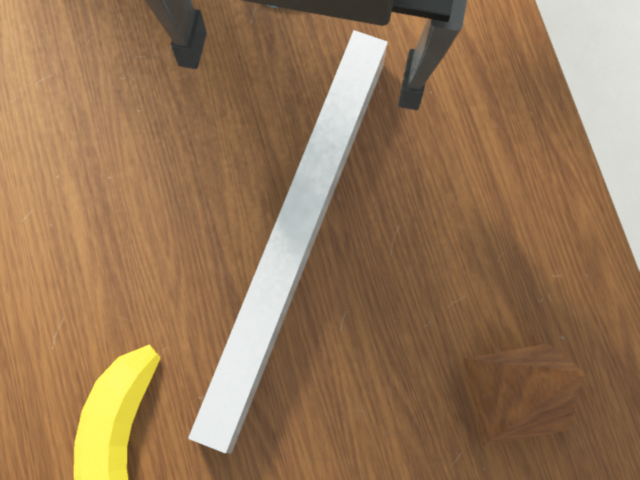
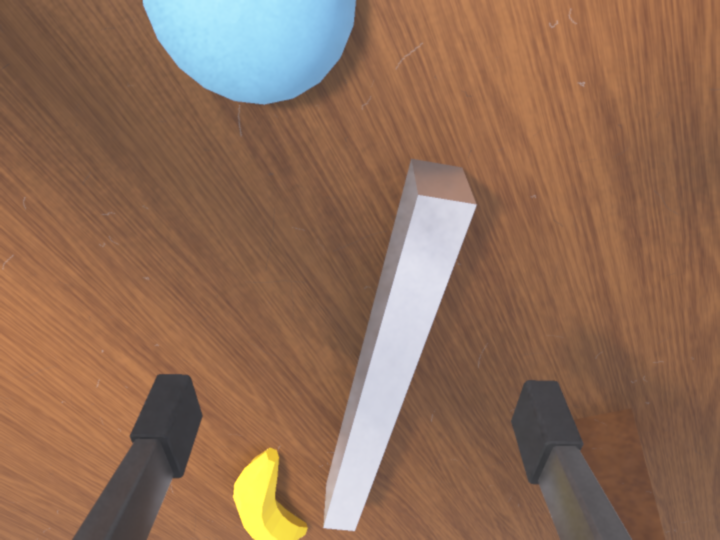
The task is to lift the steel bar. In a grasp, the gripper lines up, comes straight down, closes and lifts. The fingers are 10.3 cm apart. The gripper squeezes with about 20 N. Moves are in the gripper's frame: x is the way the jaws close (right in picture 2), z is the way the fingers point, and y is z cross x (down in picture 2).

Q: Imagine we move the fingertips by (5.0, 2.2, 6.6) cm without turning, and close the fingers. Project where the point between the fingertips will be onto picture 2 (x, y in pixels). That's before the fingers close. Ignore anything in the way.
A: (466, 314)

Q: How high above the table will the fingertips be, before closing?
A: 0.9 cm

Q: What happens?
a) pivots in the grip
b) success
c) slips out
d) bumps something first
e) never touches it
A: a

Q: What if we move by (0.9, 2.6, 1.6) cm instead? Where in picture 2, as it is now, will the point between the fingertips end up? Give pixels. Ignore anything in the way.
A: (380, 408)

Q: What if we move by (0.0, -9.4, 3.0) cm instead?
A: (363, 66)

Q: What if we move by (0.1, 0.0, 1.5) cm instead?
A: (360, 363)

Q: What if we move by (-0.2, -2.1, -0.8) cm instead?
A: (352, 374)

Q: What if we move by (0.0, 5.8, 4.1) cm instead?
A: (357, 405)
